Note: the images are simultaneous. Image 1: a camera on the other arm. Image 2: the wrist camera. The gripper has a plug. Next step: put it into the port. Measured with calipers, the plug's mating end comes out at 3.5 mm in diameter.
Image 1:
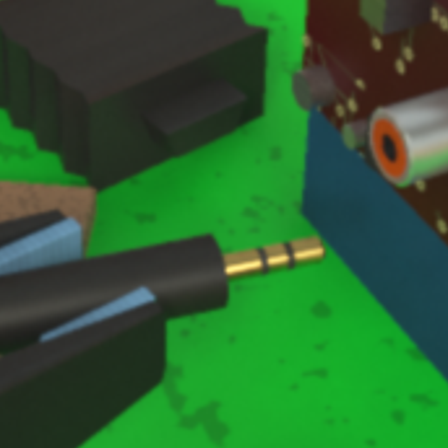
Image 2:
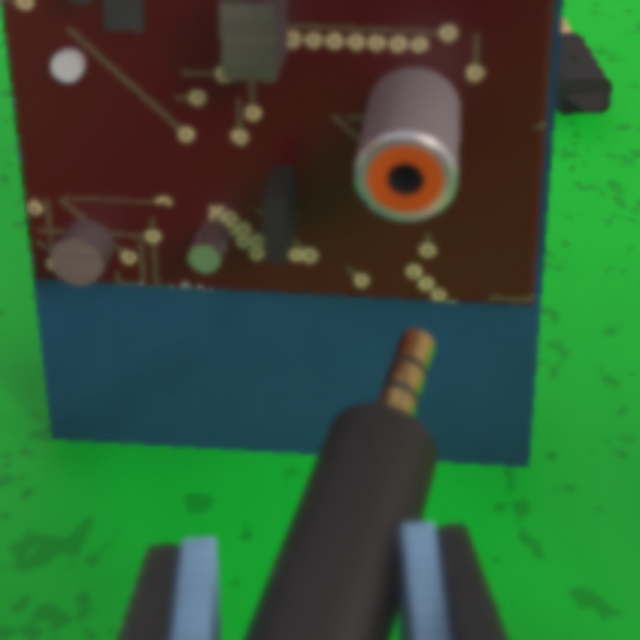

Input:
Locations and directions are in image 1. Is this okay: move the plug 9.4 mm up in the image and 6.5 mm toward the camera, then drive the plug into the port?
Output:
Not yet. Tilt the plug's rear end 7 degrees down in the image and 6 degrees toward the camera, pivoting on its tip. Then make that move, and push it straight in.
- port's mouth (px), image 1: x=389, y=148
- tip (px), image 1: x=321, y=248
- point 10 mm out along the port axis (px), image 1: x=321, y=169
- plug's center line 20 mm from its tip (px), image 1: x=169, y=280
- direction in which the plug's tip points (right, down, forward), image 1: [0.93, -0.16, 0.33]
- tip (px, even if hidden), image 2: x=417, y=341
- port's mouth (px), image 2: x=405, y=179
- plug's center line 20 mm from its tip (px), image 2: x=363, y=504
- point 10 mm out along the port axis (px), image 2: x=398, y=236
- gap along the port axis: 10.3 mm
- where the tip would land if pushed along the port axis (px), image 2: x=423, y=275
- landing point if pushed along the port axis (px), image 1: x=390, y=225
